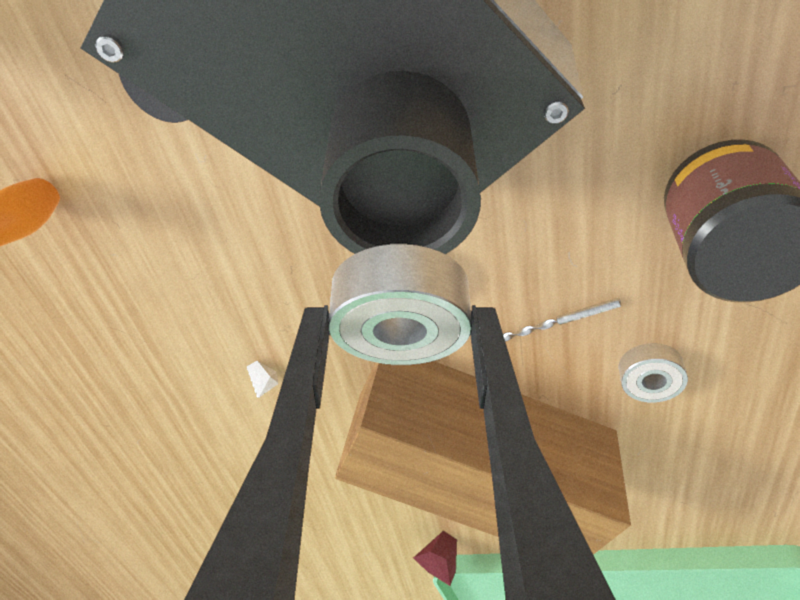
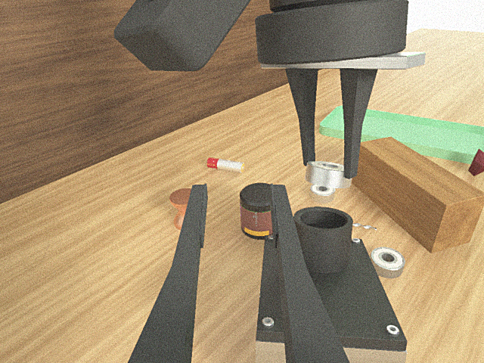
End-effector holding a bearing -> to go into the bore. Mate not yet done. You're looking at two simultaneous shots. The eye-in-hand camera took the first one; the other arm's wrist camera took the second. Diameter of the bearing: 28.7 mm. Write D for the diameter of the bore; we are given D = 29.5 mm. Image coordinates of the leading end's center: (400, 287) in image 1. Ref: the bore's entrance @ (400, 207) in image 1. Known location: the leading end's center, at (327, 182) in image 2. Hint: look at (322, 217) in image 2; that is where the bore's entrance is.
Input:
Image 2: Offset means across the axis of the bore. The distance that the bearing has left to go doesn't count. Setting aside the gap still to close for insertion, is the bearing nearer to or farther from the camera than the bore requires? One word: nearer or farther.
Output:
farther

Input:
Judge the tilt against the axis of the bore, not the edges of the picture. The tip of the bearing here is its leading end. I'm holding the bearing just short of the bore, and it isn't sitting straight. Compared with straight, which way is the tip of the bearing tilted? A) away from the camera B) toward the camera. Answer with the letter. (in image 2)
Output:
B

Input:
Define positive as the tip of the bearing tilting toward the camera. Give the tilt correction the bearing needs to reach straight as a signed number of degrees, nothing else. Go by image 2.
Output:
-6

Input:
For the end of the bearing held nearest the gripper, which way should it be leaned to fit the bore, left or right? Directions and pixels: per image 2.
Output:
left

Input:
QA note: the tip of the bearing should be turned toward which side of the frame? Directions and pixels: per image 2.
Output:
Right
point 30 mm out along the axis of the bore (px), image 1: (399, 300)
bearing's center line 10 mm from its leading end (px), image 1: (399, 328)
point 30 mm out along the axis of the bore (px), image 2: (325, 174)
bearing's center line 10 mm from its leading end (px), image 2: (329, 166)
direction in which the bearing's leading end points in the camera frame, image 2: [-0.11, 0.96, 0.24]
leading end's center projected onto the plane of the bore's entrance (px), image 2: (324, 217)
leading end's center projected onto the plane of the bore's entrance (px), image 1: (400, 214)
